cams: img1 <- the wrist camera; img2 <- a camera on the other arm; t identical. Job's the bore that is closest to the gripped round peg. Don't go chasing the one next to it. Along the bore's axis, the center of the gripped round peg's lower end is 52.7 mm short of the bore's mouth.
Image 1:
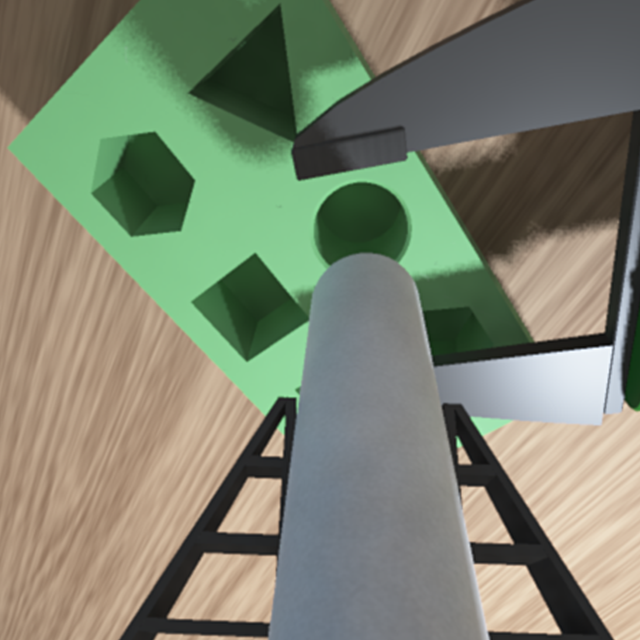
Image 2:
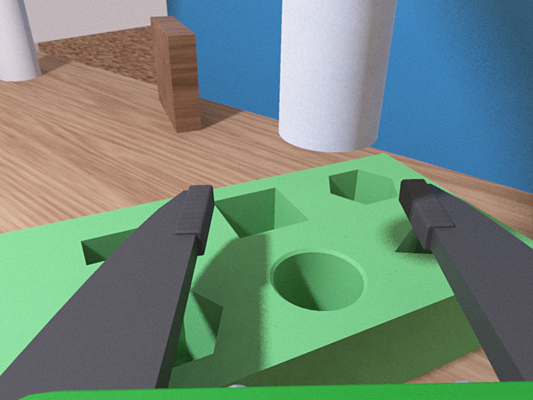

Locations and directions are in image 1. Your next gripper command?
It's lined up and straight, so guide it straight in.
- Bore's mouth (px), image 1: (360, 232)
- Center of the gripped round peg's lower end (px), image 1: (364, 305)
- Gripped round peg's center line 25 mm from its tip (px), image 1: (366, 353)
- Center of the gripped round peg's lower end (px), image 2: (327, 132)
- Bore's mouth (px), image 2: (318, 276)
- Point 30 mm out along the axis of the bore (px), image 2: (325, 200)
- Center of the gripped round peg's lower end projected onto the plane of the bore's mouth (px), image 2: (315, 277)
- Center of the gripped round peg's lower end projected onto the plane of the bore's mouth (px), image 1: (362, 235)

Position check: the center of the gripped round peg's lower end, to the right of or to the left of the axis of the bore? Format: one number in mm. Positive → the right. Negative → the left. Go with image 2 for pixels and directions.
-1.0

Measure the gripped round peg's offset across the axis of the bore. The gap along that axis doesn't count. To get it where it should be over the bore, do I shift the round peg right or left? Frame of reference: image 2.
right
